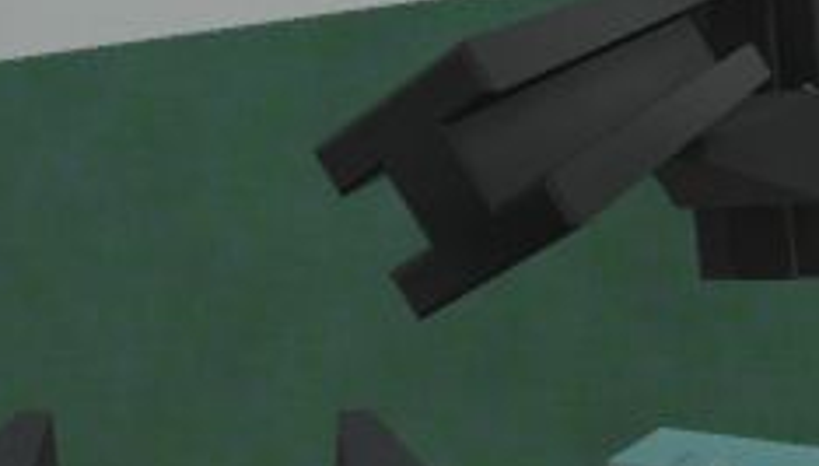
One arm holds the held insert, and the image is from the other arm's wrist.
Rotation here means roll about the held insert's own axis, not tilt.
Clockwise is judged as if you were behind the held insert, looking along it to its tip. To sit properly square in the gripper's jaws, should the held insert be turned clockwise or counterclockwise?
Counterclockwise
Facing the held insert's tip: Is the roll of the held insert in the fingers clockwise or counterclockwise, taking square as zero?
Counterclockwise
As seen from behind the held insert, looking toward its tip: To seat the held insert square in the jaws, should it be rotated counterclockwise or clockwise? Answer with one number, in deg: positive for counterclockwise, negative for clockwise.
27
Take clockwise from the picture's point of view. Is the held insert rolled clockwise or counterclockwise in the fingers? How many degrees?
27° counterclockwise
